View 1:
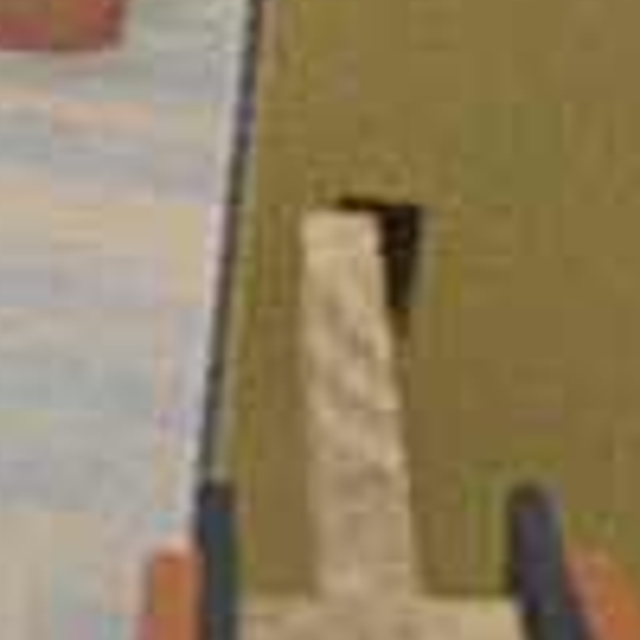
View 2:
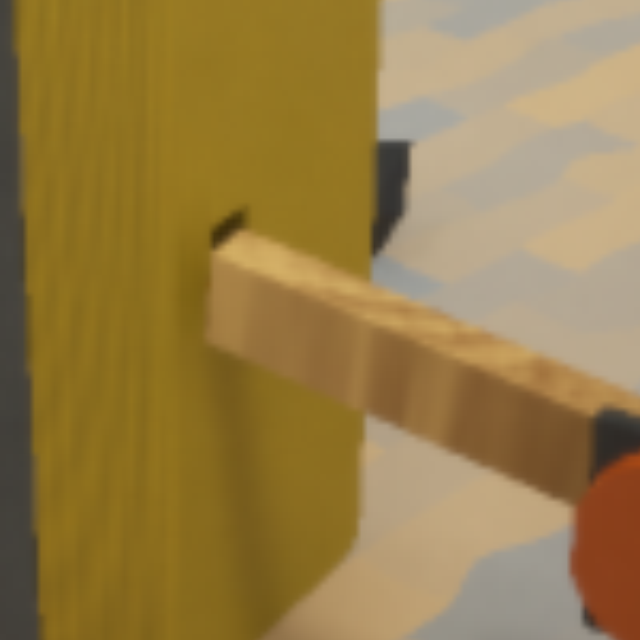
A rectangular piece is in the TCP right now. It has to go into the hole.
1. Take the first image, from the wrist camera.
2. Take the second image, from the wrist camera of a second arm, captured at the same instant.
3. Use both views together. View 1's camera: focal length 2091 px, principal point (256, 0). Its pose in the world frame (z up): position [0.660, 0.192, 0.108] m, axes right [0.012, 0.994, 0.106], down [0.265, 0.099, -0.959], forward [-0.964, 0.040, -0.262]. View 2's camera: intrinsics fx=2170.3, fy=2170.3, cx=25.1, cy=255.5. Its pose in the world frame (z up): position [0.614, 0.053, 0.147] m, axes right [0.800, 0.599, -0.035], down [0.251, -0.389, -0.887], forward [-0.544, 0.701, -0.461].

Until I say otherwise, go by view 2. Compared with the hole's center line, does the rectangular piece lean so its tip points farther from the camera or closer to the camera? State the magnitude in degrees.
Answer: Closer, 4°
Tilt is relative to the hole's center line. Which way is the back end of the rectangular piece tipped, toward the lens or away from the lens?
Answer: Away from the lens
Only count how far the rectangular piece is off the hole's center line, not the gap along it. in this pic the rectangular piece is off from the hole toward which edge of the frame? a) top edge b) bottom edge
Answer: b
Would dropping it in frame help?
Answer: No
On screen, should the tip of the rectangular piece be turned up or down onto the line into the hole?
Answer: down
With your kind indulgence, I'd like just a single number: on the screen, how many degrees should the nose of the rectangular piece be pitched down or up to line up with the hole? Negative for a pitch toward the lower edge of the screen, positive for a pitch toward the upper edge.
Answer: -6°
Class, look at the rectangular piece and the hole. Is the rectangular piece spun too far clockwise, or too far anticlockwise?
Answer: anticlockwise
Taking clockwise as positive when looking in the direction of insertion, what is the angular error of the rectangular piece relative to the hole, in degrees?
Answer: -5°
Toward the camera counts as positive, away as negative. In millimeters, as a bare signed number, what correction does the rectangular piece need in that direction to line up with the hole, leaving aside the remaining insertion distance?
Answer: -2
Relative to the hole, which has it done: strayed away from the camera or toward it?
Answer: toward
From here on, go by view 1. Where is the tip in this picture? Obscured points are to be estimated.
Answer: (336, 274)
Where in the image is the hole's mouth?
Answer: (372, 274)
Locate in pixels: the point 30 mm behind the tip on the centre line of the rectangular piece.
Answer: (357, 528)
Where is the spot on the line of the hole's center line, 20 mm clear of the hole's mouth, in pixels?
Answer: (393, 395)
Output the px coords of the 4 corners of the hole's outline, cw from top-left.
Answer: (338, 195), (426, 204), (406, 350), (319, 342)
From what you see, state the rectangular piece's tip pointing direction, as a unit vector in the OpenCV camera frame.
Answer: [0.00, -0.39, 0.92]
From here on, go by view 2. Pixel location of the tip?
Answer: (221, 284)
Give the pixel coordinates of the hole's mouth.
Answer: (229, 270)
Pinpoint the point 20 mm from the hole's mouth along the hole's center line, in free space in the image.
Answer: (417, 327)
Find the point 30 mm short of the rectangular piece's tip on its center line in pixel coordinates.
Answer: (509, 409)
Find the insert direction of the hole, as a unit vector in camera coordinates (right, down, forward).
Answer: [-0.80, -0.25, 0.54]
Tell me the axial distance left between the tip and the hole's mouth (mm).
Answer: 1 mm
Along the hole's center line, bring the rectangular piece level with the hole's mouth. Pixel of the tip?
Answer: (213, 282)
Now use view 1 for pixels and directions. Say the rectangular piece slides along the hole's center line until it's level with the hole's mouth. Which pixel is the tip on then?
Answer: (336, 270)
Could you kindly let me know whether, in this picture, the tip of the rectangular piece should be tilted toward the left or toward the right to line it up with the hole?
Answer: The tip should be tilted toward the left.
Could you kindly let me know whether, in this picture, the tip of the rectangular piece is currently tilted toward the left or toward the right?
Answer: The tip is tilted toward the right.
